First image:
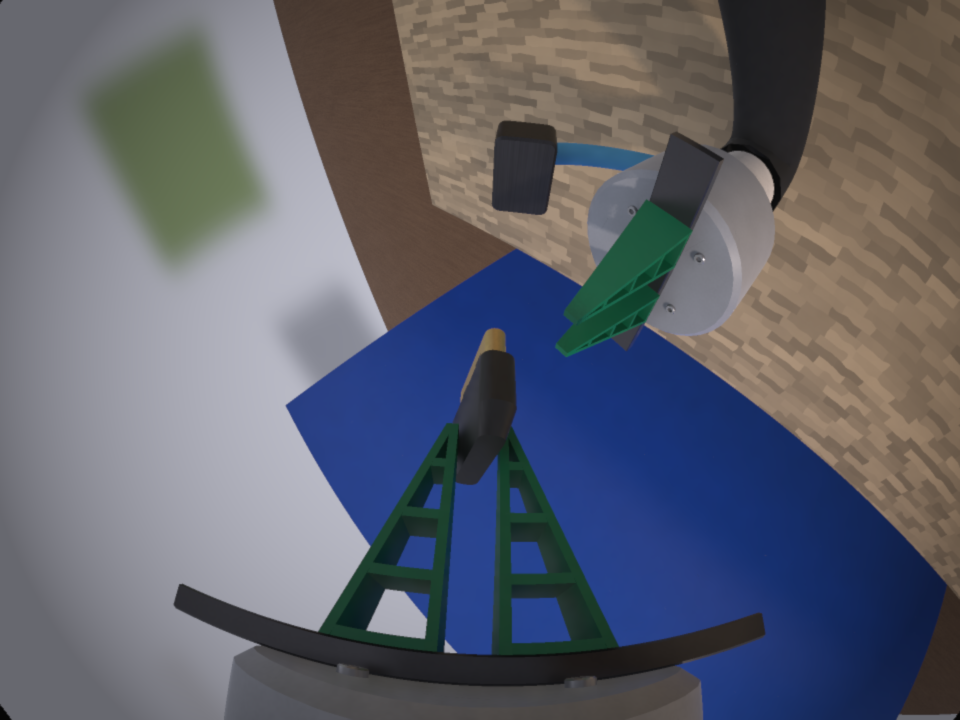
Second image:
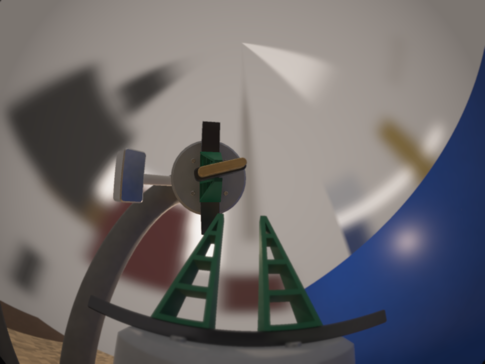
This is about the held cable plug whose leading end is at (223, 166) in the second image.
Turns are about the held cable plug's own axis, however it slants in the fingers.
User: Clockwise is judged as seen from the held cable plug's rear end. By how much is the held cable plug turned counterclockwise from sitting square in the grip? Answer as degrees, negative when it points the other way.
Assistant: -14
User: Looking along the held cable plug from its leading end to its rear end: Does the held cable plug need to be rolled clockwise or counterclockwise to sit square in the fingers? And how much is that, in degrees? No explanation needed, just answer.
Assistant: 14° clockwise
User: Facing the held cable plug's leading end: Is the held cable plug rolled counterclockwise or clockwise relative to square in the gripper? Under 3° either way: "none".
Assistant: counterclockwise
